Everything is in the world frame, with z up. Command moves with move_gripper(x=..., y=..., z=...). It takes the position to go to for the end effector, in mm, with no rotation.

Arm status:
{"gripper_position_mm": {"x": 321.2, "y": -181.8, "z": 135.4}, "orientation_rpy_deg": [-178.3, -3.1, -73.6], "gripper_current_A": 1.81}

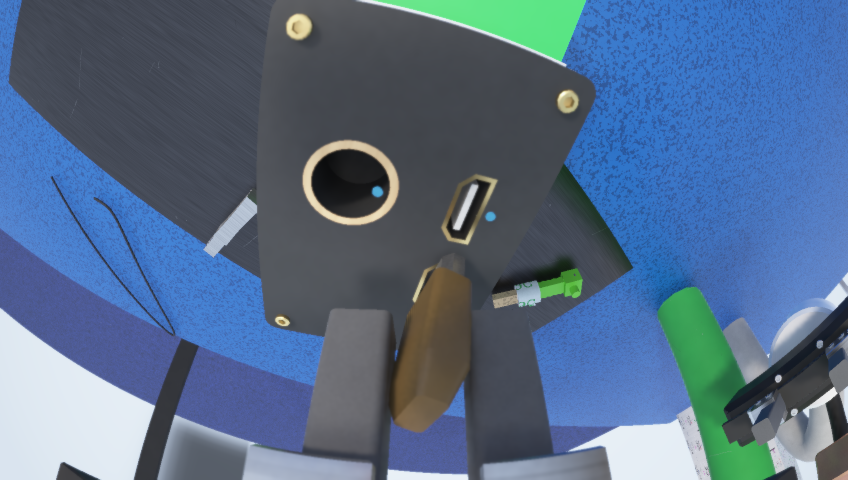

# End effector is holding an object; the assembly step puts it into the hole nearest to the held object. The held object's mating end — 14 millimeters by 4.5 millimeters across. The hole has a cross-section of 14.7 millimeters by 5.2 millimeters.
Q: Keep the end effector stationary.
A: move_gripper(x=321.2, y=-181.8, z=135.4)

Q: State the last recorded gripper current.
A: 1.81 A
